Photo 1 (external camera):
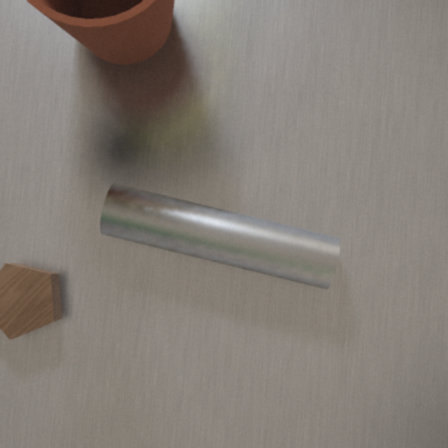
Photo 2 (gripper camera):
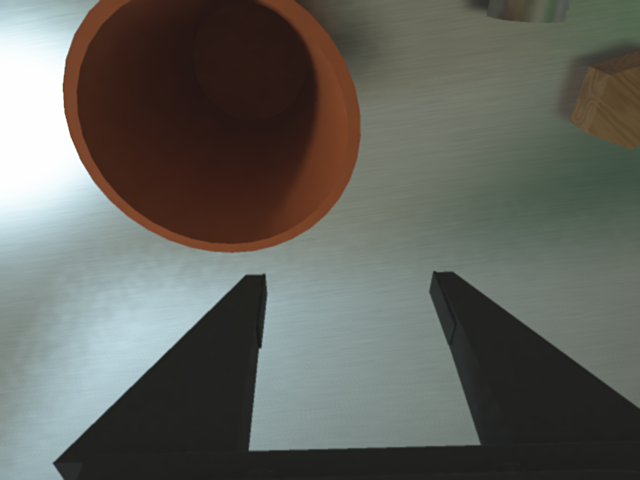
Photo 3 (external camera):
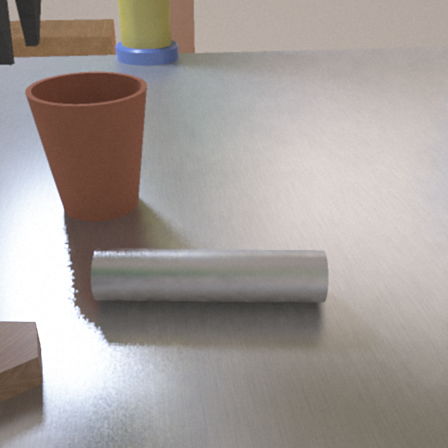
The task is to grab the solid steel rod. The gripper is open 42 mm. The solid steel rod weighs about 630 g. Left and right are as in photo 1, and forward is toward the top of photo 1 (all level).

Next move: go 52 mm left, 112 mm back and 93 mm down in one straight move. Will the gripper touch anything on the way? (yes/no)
no
